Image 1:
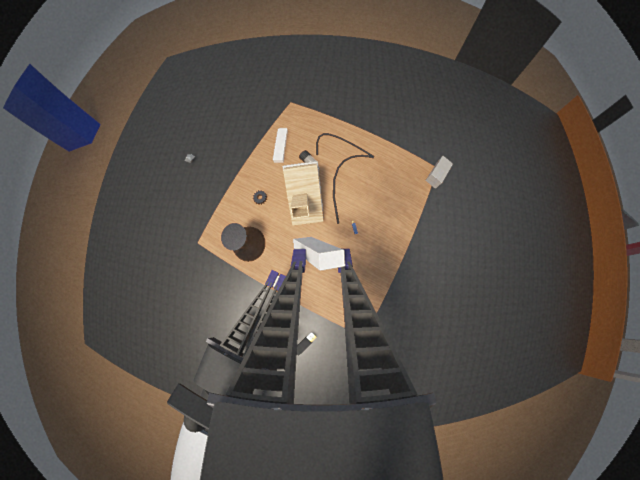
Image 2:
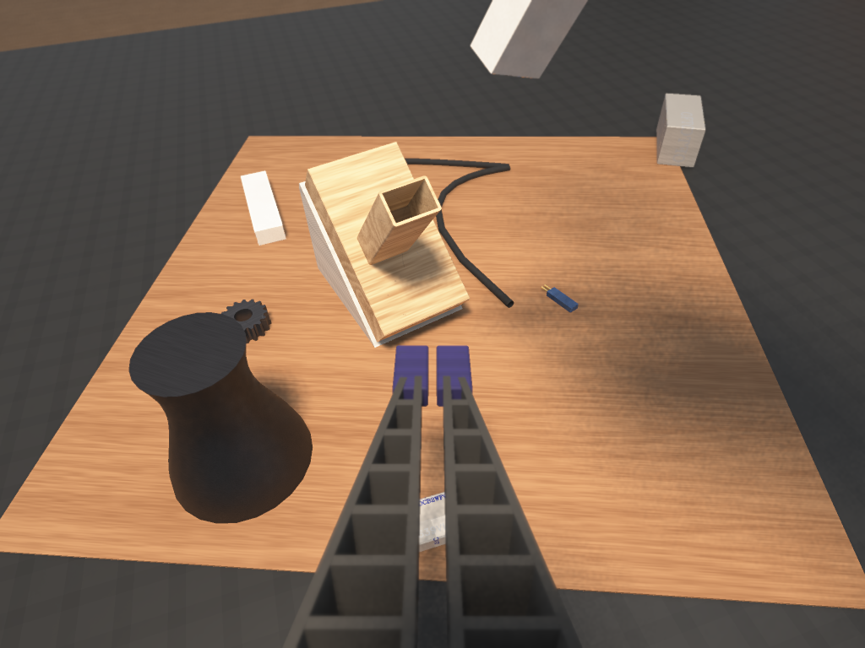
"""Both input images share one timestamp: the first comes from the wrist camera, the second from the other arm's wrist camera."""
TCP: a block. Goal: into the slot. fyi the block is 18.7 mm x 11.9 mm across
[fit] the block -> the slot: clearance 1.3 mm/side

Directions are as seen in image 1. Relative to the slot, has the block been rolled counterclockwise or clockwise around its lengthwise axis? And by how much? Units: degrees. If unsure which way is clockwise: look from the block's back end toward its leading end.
Clockwise, 6°

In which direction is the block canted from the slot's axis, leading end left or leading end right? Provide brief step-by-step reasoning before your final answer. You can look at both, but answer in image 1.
Leading end at [302, 243]
50 mm back along its center line: [319, 252]
If it were straight, that would be at [302, 273]
The difference has a component of 15.8 px right
At about 1.23 px/mm, that's 15.8 / 1.23 = 12.8 mm
Its back end leans asin(12.8 / 50) = 15° that way, so its leading end points left
Answer: Left

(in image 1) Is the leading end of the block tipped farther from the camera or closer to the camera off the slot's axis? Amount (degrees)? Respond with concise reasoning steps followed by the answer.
Leading end at [302, 243]
50 mm back along its center line: [319, 252]
If it were straight, that would be at [302, 273]
The difference has a component of 17.4 px closer to the camera
At about 1.02 px/mm, that's 17.4 / 1.02 = 17.1 mm
Its back end leans asin(17.1 / 50) = 20° that way, so its leading end points farther from the camera
Answer: Farther, 20°
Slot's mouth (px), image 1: [299, 212]
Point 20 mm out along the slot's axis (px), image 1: [299, 217]
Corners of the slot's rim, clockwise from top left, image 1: [291, 208], [306, 206], [308, 215], [293, 217]
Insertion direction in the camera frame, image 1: [-0.07, -0.48, 0.88]
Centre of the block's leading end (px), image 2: [505, 63]
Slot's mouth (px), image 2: [410, 200]
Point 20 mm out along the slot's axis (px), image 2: [423, 181]
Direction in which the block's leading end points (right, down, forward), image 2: [-0.40, 0.55, 0.73]
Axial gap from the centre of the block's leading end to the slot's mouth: 92.8 mm
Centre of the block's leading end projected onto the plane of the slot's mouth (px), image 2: [418, 194]
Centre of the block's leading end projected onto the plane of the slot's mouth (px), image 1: [303, 210]
